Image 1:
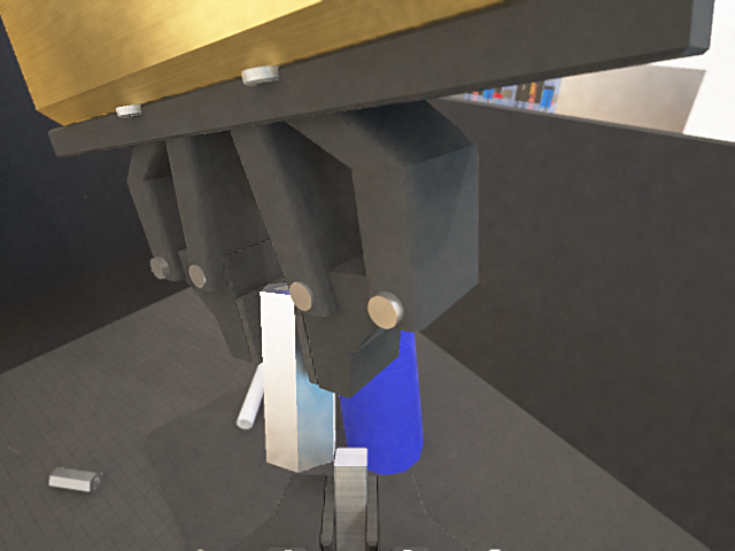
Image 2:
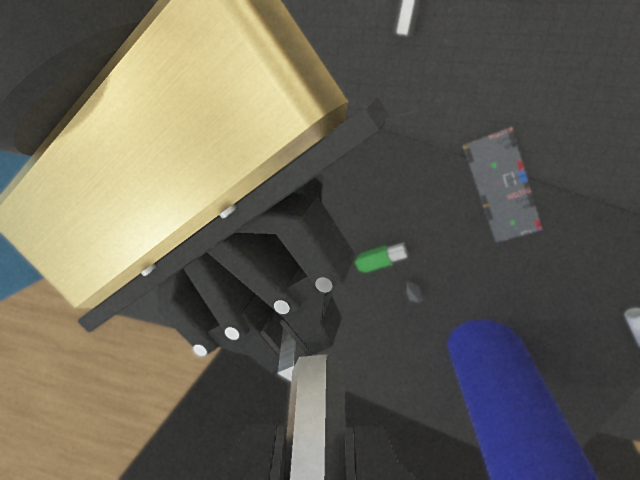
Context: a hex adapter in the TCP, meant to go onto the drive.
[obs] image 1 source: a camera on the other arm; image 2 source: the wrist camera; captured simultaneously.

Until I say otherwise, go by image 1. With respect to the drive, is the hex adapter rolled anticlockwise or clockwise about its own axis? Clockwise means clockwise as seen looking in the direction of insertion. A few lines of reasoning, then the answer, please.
Across its leading end, its midline runs from (274, 443) to (331, 461)
Matched to the drive, that would run from (267, 451) to (337, 451)
So it's rolled about 27° clockwise
Answer: clockwise

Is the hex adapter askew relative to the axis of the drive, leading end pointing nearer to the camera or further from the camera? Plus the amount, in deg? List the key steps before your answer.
If it were straight, the hex adapter would be seen about 60° from end-on
It's seen about 59° from end-on
Its tail end leans 60 - 59 = 1° nearer to the camera, so its leading end points further from the camera
Answer: 1° further
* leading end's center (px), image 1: (302, 451)
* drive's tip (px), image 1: (351, 456)
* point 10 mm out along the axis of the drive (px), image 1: (350, 410)
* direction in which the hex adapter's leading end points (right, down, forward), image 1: [0.00, 0.99, 0.16]
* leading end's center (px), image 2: (317, 367)
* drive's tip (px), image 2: (292, 374)
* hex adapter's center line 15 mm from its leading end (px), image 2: (316, 421)
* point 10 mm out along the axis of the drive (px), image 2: (289, 408)
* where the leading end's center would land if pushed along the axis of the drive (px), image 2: (318, 363)
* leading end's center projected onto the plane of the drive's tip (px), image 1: (302, 457)

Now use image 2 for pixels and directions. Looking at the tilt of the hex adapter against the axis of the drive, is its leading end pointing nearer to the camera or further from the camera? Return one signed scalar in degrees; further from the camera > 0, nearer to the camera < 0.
0
